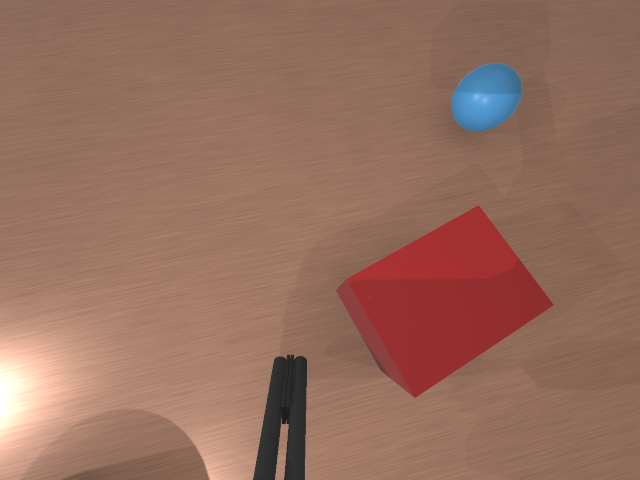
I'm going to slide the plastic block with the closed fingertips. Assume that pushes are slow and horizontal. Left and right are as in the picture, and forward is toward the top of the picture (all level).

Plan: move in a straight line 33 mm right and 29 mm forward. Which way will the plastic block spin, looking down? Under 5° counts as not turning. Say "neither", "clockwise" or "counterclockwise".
clockwise
